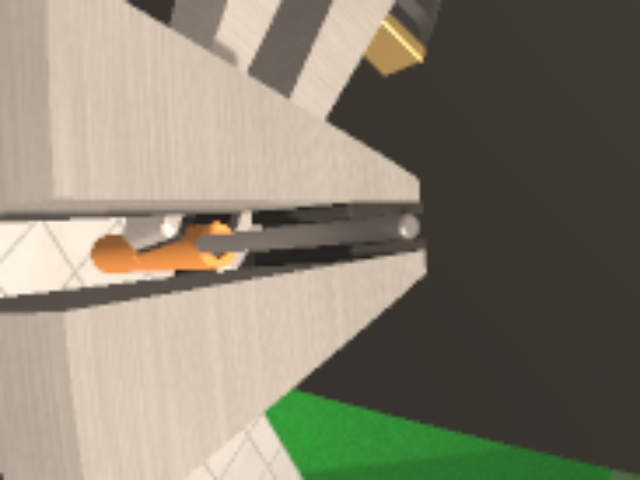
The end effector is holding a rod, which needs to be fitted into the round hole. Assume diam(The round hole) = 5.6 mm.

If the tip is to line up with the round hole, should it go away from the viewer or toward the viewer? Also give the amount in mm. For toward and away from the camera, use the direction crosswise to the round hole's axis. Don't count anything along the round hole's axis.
away, 4 mm
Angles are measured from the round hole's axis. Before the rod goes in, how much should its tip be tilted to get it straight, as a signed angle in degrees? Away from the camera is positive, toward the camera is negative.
-3°
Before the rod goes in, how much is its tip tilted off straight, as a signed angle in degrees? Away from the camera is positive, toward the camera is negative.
+3°
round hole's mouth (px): (217, 245)
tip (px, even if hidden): (203, 244)
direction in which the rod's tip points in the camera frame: [-0.69, 0.07, 0.72]
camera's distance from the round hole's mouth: 20.9 cm
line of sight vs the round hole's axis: 34°
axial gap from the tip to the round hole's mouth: 1 mm
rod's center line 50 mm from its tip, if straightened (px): (360, 231)
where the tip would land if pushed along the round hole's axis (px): (201, 244)
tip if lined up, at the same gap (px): (219, 245)
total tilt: 3°
